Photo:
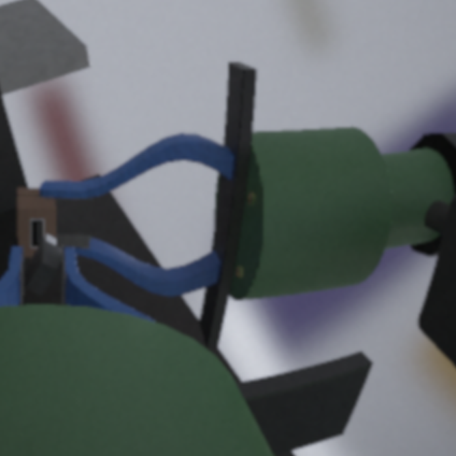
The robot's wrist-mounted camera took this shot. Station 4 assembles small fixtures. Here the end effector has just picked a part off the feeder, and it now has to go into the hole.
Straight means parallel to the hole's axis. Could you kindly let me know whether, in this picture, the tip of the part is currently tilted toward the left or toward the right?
The tip is tilted toward the right.
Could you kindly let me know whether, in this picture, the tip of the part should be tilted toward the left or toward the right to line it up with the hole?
The tip should be tilted toward the left.
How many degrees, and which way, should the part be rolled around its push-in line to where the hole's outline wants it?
30° counterclockwise.
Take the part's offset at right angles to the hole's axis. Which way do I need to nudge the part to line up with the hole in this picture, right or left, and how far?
Left, 1.8 mm
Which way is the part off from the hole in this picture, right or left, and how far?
Right, 1.8 mm
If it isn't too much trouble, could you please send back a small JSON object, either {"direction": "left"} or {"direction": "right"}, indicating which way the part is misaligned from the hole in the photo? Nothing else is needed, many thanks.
{"direction": "right"}
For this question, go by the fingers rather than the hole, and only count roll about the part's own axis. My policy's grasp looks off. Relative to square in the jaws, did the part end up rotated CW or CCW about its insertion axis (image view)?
CW
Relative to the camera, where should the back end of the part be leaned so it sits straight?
Away from the camera
